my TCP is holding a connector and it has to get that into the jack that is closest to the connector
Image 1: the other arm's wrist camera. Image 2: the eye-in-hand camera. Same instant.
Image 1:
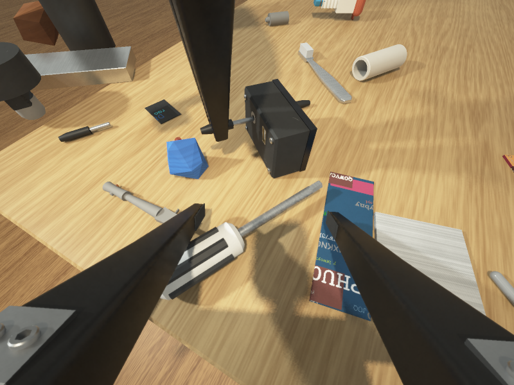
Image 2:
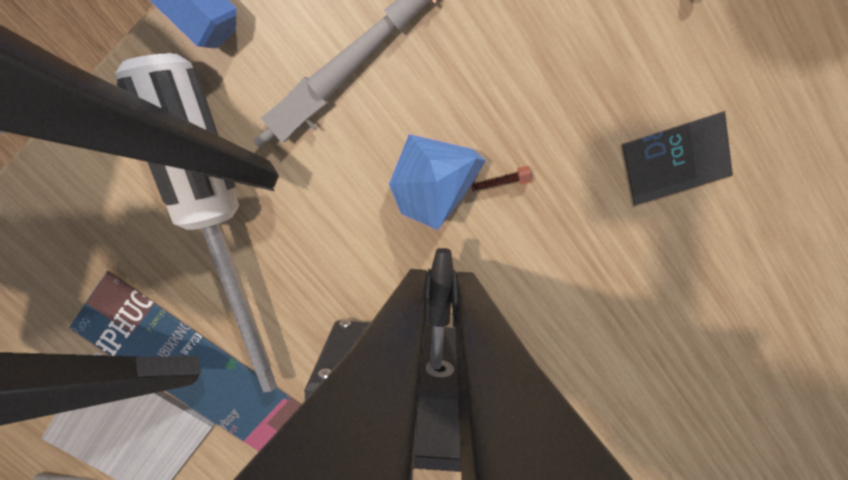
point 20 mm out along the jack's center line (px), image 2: (443, 317)
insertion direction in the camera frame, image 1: [0.93, -0.29, 0.21]
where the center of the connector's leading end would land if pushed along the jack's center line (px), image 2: (435, 368)
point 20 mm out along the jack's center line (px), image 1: (229, 123)
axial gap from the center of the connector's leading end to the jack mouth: 0.4 mm
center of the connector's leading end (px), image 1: (253, 118)

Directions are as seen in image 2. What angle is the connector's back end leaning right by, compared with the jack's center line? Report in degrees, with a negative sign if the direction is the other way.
0
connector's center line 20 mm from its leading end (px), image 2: (439, 315)
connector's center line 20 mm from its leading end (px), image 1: (229, 124)
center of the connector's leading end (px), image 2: (435, 367)
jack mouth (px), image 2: (439, 368)
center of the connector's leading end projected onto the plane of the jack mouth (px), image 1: (254, 118)
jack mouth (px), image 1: (253, 117)
